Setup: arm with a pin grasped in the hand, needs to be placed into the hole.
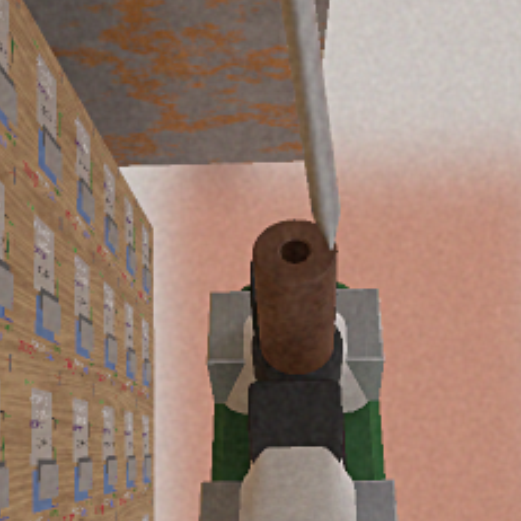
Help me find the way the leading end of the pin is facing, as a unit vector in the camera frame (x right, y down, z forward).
[0.16, 0.77, 0.62]
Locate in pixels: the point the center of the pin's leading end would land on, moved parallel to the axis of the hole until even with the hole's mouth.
[330, 263]
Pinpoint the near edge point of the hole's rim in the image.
[294, 262]
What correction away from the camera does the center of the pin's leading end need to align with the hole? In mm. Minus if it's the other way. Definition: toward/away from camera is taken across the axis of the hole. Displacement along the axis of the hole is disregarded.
+2.3
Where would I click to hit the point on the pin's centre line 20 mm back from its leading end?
[312, 109]
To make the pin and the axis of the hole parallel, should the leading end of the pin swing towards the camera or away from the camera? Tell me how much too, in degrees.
17° away
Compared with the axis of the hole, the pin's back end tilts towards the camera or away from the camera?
Away
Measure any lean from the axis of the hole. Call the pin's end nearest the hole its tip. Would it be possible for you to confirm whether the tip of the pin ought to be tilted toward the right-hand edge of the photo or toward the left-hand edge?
It ought to be tilted toward the left-hand edge.
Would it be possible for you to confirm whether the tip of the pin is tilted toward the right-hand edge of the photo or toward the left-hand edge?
It is tilted toward the right-hand edge.
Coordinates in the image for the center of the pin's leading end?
[331, 248]
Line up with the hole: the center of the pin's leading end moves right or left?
Left
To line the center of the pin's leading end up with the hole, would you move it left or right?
Left
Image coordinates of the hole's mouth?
[294, 250]
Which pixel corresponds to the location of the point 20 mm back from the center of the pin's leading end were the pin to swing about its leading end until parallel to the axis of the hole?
[334, 137]
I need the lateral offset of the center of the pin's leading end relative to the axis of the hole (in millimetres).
5.4
